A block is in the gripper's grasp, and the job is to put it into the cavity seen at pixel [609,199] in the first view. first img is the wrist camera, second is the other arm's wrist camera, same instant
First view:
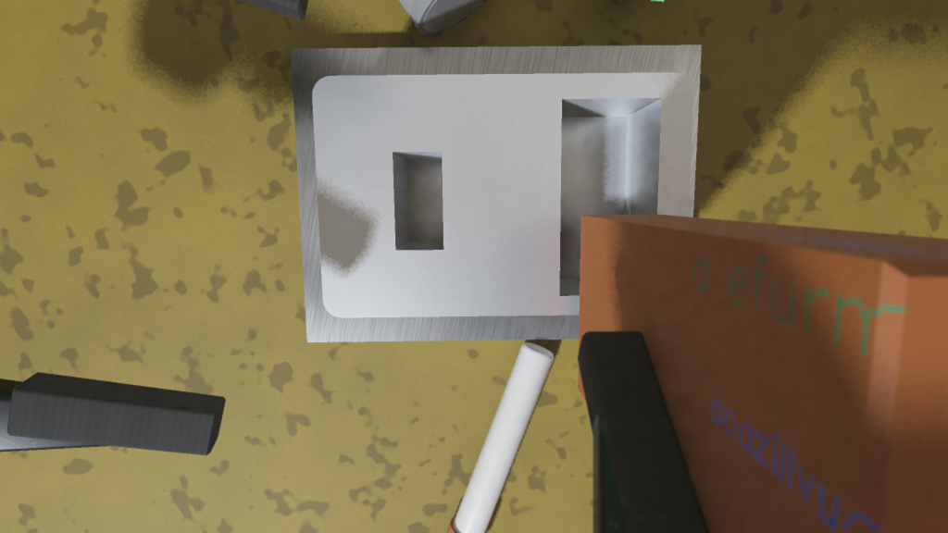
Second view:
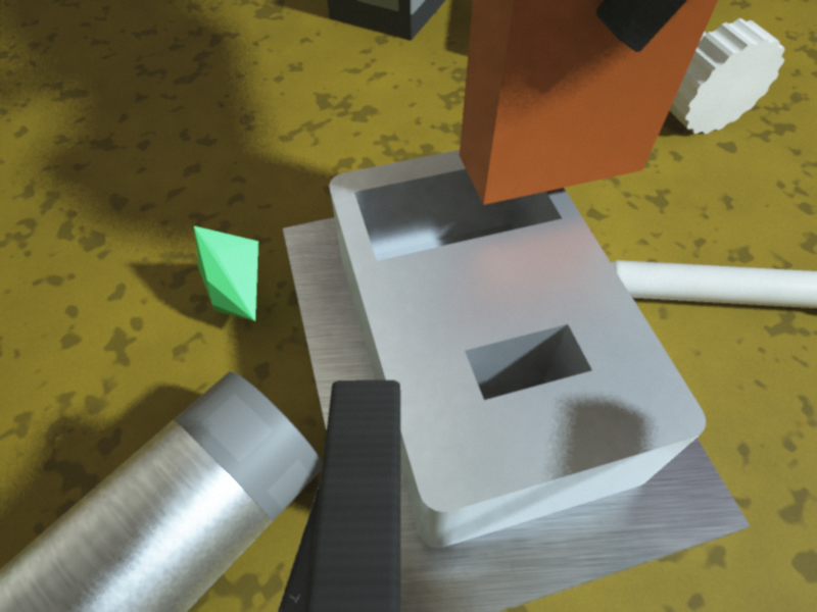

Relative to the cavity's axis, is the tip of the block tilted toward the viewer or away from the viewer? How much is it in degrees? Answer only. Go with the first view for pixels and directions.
0°
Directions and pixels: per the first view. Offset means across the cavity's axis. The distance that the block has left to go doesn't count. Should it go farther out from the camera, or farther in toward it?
Farther in toward the camera, 9.0 mm.
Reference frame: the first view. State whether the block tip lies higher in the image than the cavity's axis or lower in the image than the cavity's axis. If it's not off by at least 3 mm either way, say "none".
lower
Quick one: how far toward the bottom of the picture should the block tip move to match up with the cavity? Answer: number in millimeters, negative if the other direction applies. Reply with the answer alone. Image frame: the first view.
-23.2
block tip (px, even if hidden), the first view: (615, 302)
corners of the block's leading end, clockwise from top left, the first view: (584, 218), (652, 218), (646, 382), (580, 383)
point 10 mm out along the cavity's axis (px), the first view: (621, 199)
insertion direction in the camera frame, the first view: [-0.01, -0.13, 0.99]
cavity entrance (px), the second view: (456, 205)
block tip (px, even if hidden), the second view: (549, 165)
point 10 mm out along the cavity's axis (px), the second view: (458, 176)
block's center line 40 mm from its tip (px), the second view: (589, 10)
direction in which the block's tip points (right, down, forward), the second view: [0.00, 0.56, 0.83]
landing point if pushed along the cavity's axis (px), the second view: (544, 184)
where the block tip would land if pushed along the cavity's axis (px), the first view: (608, 297)
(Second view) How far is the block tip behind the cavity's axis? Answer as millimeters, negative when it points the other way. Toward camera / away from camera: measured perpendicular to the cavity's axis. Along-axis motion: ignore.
12.2
